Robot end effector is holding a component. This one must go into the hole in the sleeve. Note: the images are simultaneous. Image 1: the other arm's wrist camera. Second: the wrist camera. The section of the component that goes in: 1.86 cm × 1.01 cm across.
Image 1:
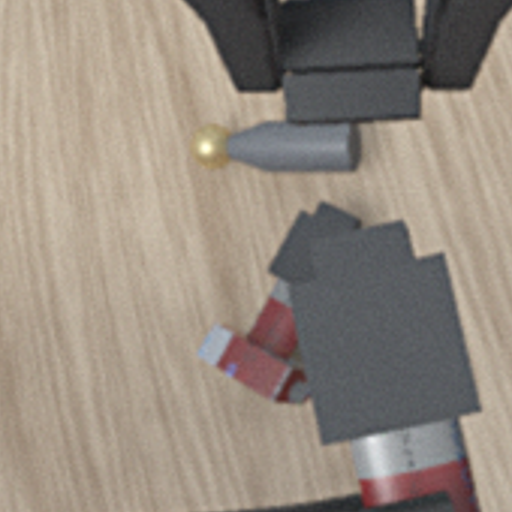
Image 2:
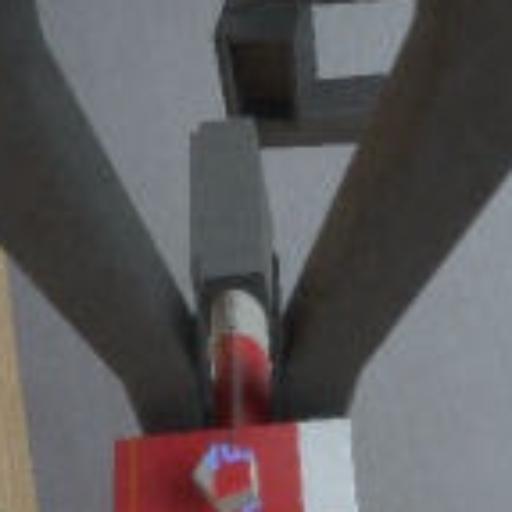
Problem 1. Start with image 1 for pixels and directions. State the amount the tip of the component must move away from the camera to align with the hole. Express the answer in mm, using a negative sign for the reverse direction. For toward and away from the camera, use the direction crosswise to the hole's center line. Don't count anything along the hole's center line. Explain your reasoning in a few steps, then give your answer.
Image 1: tip at [359, 231], hole at [356, 122]
Image 2: tip at [232, 149], hole at [259, 85]
Let g be the gap along the axis, d the offset away from image 1's camera, and s the offset to the right in image 1
s ≈ -0.4 mm
In image 1 it looks 21.3 mm out along the axis: 1.0 g + 0.04 d = 21.3
In image 2 it looks -1.9 mm across the axis (right is positive): -0.97 d + 0.23 s = -1.9
Solving: g = 21.2 mm, d = 1.9 mm
Final answer: -1.9
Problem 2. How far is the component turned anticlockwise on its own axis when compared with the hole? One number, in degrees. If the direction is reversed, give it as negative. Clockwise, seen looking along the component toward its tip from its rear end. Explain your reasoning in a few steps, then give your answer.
Across its tip, its midline runs from [315, 241] to [404, 221]
Matched to the hole, that would run from [315, 241] to [403, 221]
So it's rolled about 1° clockwise
Final answer: -1
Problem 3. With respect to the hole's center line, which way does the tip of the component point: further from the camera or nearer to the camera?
further
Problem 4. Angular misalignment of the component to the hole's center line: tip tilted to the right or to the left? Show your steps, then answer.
Tip at [359, 231]
50 mm back along its center line: [416, 482]
If it were straight, that would be at [371, 475]
The difference has a component of 43.6 px to the right
At about 5.16 px/mm, that's 43.6 / 5.16 = 8.4 mm
Its rear end leans asin(8.4 / 50) = 10° that way, so its tip points to the left
Final answer: left
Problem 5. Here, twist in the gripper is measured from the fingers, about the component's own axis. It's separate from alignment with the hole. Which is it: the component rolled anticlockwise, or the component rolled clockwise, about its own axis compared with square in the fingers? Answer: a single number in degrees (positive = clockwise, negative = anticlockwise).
-6
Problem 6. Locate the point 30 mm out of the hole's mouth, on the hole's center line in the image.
[363, 277]
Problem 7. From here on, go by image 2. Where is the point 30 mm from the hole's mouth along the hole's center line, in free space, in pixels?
[233, 181]
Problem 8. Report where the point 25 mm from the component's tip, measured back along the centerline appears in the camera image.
[236, 256]
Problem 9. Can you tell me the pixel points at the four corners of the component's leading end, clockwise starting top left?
[200, 122], [251, 116], [262, 174], [213, 180]
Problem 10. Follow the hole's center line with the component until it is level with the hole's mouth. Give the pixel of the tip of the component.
[250, 83]
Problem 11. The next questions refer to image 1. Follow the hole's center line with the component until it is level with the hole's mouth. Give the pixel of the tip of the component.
[354, 122]
